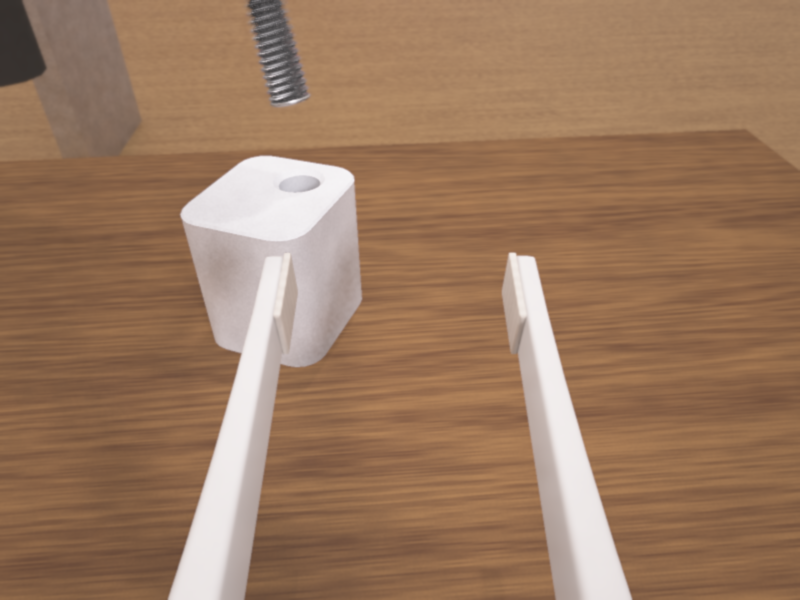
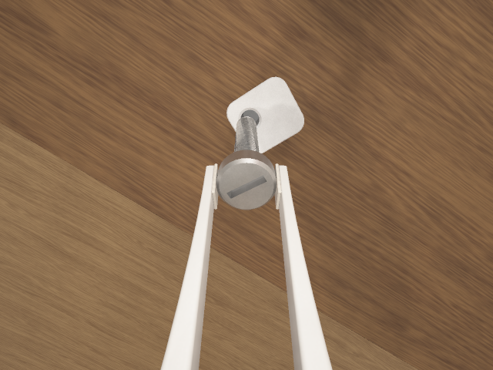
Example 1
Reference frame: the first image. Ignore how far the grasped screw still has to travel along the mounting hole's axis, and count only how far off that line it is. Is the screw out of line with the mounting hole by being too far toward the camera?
No
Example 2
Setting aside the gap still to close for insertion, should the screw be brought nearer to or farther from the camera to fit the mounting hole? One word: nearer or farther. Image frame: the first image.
nearer
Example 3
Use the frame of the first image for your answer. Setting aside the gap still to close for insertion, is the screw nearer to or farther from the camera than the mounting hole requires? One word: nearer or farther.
farther
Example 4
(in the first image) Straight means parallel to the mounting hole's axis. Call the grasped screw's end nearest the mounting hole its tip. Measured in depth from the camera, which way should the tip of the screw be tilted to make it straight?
Away from the camera
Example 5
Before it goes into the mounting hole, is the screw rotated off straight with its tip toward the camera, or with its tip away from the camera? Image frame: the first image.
It's rotated with its tip toward the camera.
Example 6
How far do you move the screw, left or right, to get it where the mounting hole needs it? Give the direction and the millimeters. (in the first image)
0.7 mm left
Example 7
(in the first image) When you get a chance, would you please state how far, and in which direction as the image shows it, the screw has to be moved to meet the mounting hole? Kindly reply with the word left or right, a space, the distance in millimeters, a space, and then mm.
left 0.7 mm
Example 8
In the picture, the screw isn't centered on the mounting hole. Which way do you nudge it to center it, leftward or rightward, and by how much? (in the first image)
Leftward, 0.7 mm
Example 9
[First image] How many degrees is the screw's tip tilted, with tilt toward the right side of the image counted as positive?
8°
